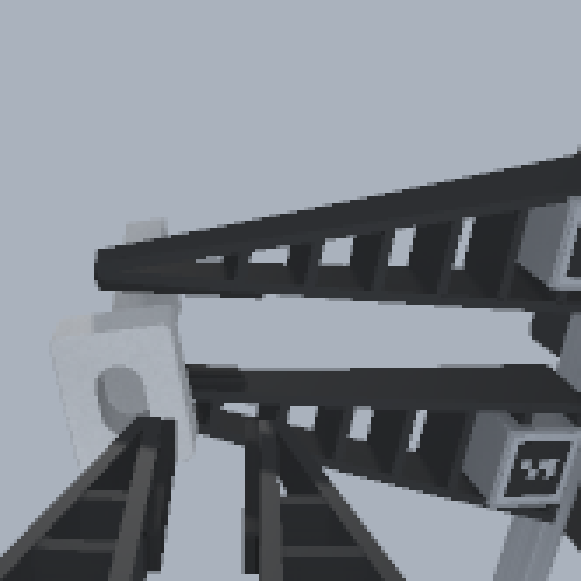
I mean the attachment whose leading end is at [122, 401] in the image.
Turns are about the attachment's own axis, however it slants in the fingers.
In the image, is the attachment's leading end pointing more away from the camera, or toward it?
Toward
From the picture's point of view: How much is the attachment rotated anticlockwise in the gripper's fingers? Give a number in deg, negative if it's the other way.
19
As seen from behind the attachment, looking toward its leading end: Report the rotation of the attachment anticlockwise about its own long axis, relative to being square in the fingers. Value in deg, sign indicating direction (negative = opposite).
-19
